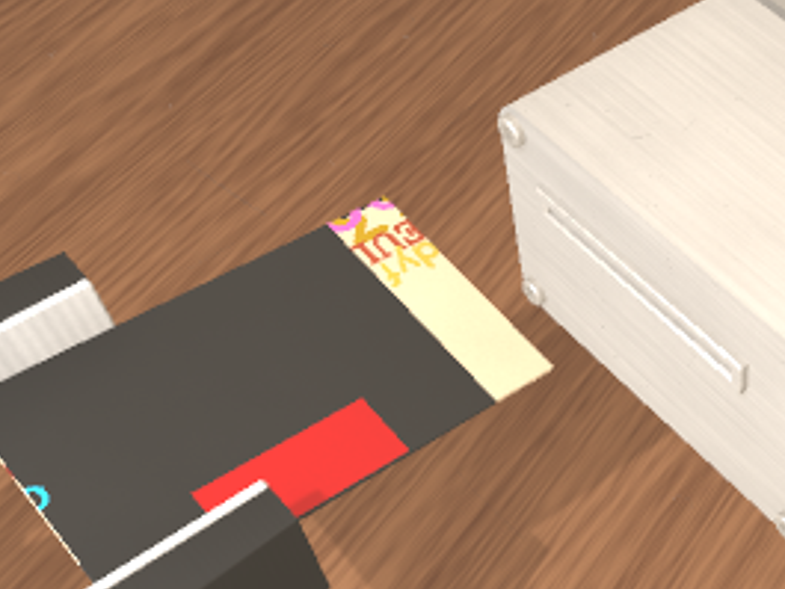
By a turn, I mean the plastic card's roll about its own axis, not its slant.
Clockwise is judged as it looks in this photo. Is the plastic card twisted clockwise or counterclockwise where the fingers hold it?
Clockwise
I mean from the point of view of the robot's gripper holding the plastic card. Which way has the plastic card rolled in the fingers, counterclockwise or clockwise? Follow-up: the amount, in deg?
Clockwise, 4 degrees
